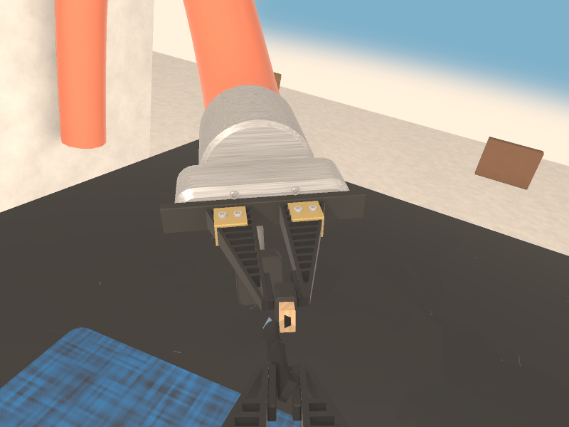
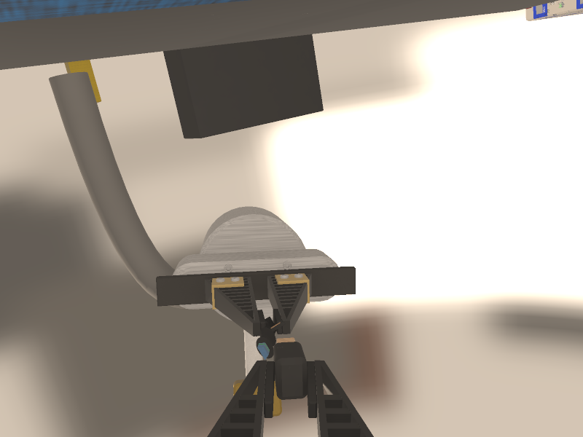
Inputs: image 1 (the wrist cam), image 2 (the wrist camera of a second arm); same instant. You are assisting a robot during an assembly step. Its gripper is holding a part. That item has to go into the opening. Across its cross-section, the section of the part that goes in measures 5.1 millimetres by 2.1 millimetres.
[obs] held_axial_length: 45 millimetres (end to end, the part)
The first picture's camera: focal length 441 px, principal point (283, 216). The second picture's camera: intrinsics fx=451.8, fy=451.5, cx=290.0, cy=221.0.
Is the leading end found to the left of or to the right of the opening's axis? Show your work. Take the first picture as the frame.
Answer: Leading end at (268, 323), opening at (287, 321)
Gap along the axis ≈ 1.1 mm
Pushed straight in, it lands at (268, 321)
Its miss has a component of 19.3 px to the left
Scale that way ≈ 2.56 px/mm
Offset = 19.3 / 2.56 = 7.5 mm
Final answer: left
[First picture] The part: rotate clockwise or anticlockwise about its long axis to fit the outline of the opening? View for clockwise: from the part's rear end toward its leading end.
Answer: anticlockwise
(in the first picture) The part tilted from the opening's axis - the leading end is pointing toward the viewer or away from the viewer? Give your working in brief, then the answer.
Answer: If it were straight, the part would be seen about 30° from end-on
It's seen about 26° from end-on
Its rear end leans 30 - 26 = 4° toward the viewer, so its leading end points away from the viewer
Final answer: away
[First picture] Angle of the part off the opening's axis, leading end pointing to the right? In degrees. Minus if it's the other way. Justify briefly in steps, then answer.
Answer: Leading end at (268, 323)
30 mm back along its center line: (279, 363)
If it were straight, that would be at (270, 371)
The difference has a component of 9.7 px to the right
At about 3.1 px/mm, that's 9.7 / 3.1 = 3.1 mm
Its rear end leans asin(3.1 / 30) = 6° that way, so its leading end points to the left
Final answer: -6
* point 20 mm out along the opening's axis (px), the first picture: (291, 351)
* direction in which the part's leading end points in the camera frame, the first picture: [-0.16, -0.20, 0.97]
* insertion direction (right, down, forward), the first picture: [-0.06, -0.29, 0.96]
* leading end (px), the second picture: (263, 352)
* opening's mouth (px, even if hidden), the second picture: (285, 351)
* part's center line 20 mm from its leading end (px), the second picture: (267, 338)
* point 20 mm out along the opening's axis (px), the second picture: (281, 333)
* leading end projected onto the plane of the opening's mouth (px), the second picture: (263, 353)
